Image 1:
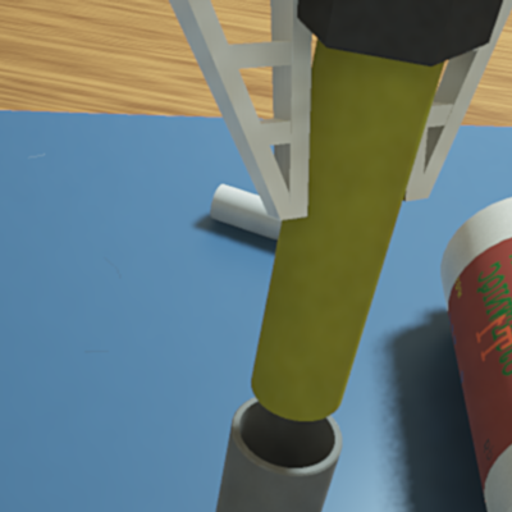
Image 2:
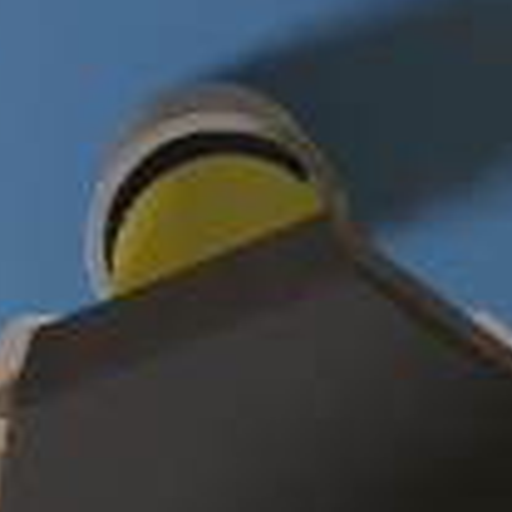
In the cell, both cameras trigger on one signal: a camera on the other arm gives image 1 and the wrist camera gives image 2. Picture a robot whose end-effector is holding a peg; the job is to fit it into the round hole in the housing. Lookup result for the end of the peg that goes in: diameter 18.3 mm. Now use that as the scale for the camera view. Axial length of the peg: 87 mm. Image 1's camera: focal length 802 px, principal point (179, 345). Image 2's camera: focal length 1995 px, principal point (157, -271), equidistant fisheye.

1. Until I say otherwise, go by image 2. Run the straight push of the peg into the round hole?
Yes. It's lined up and straight, so push it straight in.
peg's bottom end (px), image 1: (294, 394)
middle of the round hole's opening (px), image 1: (287, 431)
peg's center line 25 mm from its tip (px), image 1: (319, 294)
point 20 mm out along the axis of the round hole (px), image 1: (305, 359)
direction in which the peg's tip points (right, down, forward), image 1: [-0.08, 0.75, 0.65]
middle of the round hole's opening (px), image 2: (219, 243)
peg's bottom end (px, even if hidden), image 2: (227, 263)
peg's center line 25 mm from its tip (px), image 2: (239, 320)
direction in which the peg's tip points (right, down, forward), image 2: [0.00, 0.11, 0.99]
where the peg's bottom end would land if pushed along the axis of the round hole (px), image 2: (222, 244)
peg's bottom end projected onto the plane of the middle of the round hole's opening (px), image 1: (285, 431)
